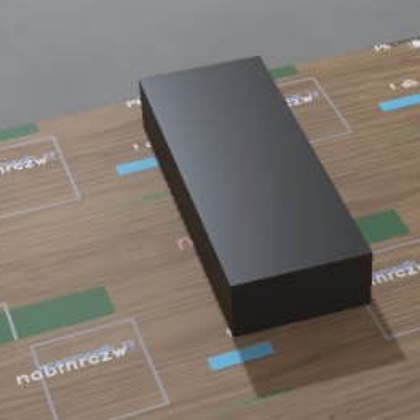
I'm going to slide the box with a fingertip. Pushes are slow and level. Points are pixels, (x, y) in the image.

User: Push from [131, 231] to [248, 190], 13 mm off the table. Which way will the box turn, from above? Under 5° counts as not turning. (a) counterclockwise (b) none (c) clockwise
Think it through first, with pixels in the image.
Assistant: In the image, it goes mostly right.
The center of mass is at [247, 184]. Projected to the push's height, it's at [247, 189].
The push's line passes through the center of mass.
Pushing right, through the center of mass, slides it with almost no turn.
Answer: b
